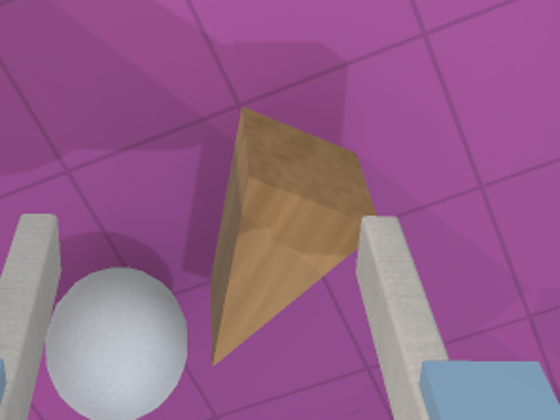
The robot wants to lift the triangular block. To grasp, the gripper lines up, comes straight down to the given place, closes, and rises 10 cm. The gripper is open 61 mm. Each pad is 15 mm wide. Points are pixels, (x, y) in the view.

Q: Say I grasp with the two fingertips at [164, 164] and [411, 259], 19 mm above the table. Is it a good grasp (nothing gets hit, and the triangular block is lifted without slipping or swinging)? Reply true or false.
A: true
